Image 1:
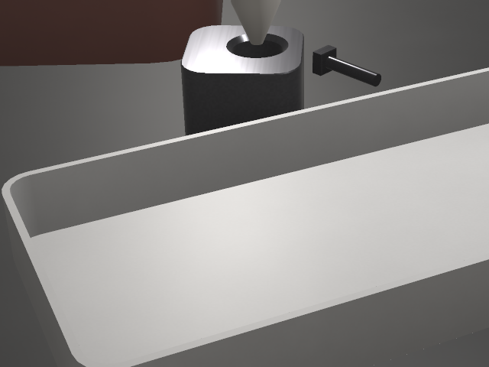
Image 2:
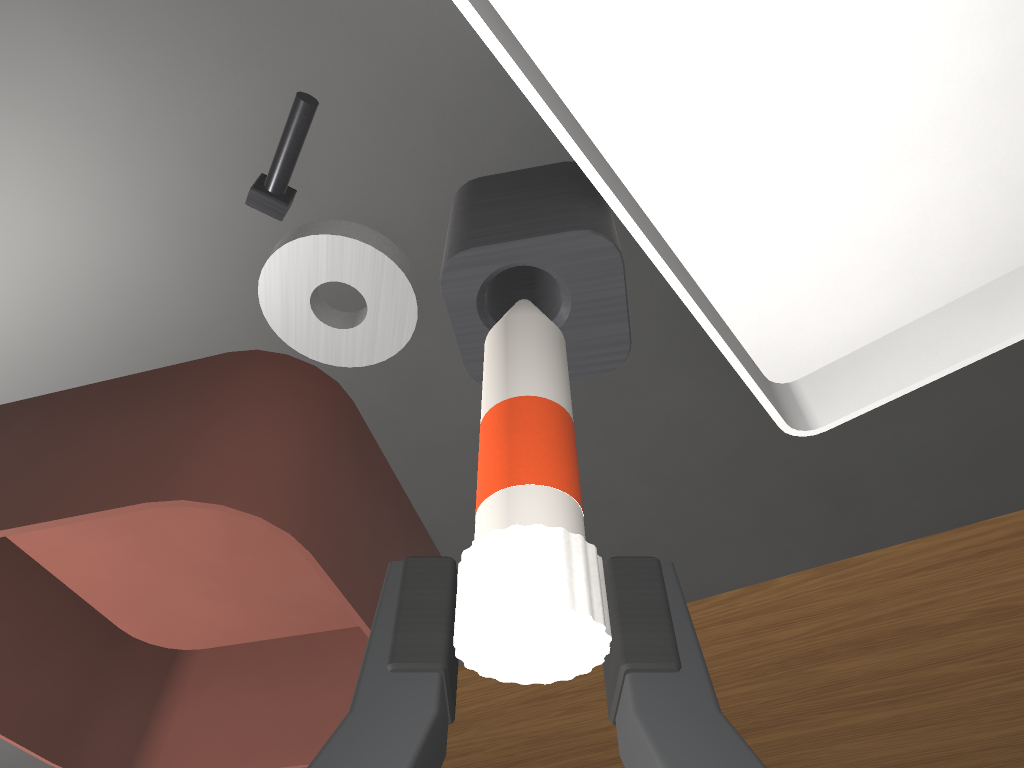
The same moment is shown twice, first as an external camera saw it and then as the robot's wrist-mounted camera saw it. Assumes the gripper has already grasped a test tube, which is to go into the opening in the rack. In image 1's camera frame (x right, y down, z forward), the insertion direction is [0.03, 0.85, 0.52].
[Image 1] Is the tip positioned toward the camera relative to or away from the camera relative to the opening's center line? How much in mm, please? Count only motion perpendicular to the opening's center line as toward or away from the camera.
0.0 mm
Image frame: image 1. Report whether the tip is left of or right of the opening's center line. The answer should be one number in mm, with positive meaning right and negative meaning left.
-0.2
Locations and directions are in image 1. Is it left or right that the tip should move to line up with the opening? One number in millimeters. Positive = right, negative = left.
+0.2
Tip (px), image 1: (256, 42)
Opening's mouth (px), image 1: (257, 45)
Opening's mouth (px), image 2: (523, 304)
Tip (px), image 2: (524, 307)
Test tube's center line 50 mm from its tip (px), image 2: (527, 457)
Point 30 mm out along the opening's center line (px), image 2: (525, 383)
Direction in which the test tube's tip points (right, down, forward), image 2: [0.00, -0.65, 0.76]
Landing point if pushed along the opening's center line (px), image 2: (523, 304)
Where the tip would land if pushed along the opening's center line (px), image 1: (256, 45)
